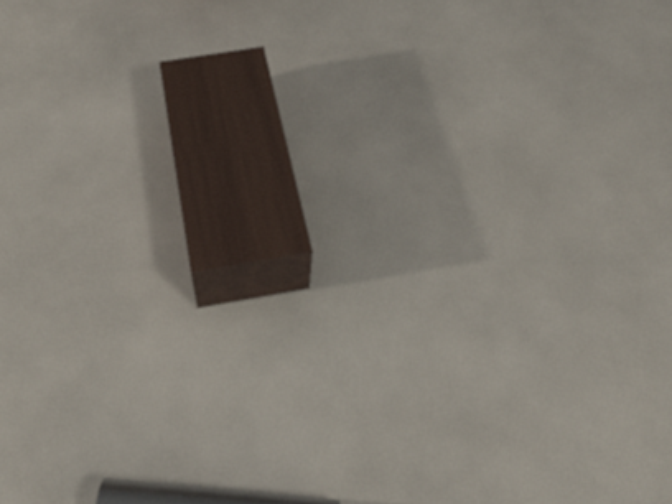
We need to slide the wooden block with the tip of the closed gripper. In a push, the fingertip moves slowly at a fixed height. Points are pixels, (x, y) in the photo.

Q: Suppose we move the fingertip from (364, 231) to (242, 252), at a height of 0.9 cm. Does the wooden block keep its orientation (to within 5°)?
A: No.
